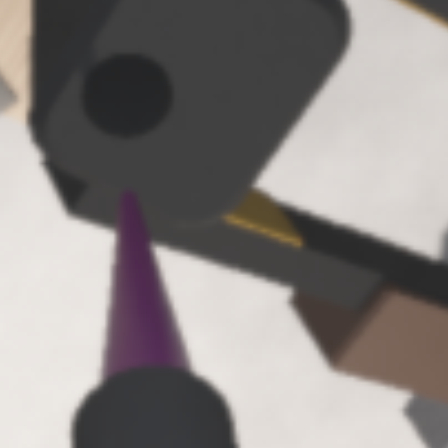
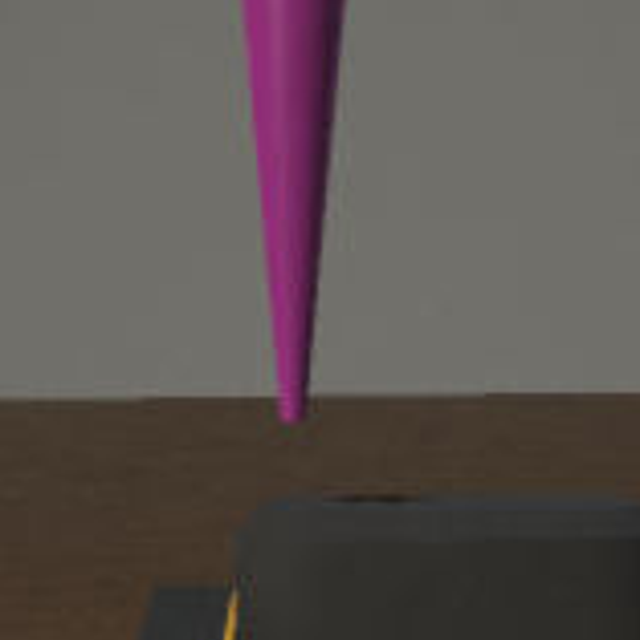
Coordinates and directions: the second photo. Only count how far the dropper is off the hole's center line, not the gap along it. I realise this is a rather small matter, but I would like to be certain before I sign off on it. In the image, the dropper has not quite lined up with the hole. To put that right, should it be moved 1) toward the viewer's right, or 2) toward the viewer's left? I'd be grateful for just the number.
1

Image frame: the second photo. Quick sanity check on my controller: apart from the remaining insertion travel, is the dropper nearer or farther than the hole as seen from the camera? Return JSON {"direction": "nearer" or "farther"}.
{"direction": "nearer"}

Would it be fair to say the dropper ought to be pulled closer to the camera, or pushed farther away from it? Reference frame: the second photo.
pushed
